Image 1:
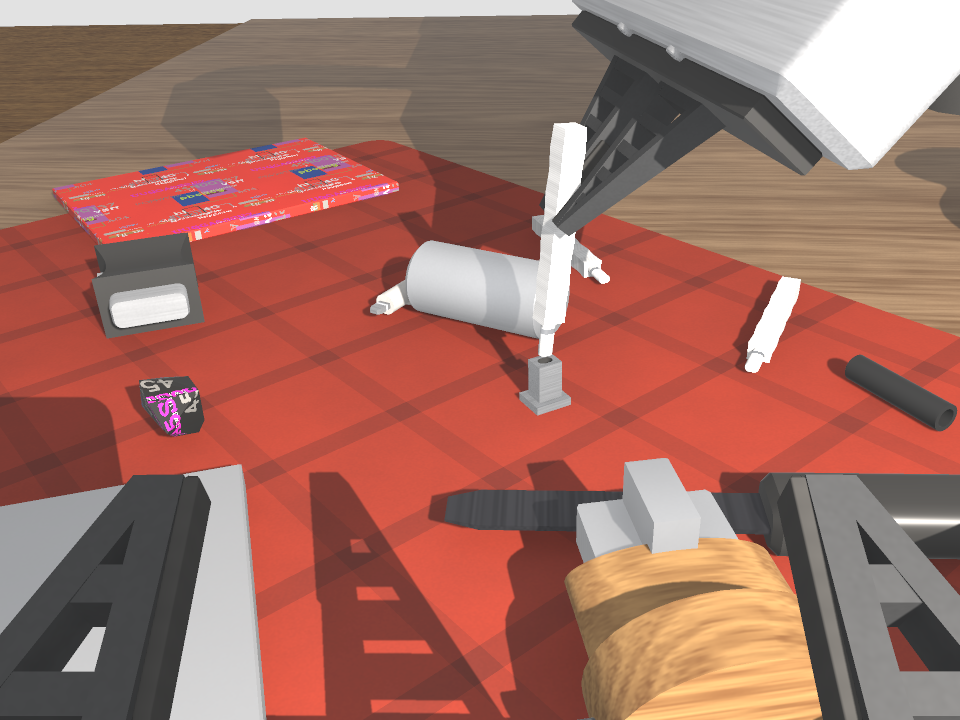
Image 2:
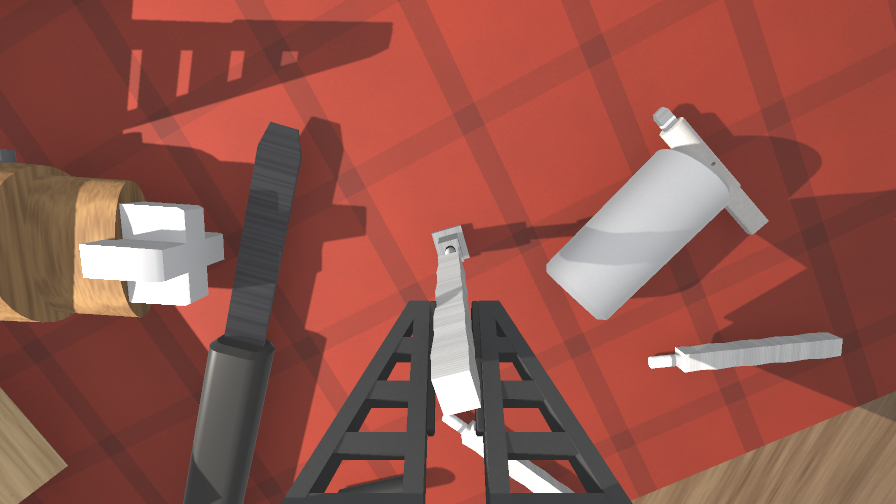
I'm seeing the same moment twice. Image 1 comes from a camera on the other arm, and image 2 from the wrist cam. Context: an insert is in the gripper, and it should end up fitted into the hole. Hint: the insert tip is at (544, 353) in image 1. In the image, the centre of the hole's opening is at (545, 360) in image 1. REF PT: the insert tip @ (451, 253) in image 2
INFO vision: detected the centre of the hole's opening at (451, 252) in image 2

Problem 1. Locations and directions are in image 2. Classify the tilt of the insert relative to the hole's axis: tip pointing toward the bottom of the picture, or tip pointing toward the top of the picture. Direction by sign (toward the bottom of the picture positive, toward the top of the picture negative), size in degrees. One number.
-6
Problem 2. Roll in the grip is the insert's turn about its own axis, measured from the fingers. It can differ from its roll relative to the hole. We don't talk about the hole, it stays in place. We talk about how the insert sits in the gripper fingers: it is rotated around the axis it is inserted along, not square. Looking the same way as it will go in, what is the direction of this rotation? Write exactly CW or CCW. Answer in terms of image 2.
CCW
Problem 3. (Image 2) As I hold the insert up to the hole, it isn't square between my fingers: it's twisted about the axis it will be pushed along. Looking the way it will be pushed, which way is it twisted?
Counterclockwise
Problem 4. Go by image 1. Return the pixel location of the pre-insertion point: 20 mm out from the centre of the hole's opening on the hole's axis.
(545, 297)
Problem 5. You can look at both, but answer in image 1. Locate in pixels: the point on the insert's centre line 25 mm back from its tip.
(553, 273)
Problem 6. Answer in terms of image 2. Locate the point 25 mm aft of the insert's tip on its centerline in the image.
(452, 284)
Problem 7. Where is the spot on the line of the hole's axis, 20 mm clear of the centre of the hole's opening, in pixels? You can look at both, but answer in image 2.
(451, 267)
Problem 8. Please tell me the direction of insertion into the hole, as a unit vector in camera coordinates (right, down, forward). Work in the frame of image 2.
[0.00, -0.20, 0.98]
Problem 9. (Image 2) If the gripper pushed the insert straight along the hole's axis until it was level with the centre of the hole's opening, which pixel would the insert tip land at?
(451, 252)
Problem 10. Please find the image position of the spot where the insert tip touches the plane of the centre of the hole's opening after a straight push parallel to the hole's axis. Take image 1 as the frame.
(544, 360)
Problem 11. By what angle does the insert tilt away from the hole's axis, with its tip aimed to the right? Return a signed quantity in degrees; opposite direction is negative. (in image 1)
-6
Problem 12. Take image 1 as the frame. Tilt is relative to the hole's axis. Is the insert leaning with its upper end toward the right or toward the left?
Its upper end is leaning toward the right.
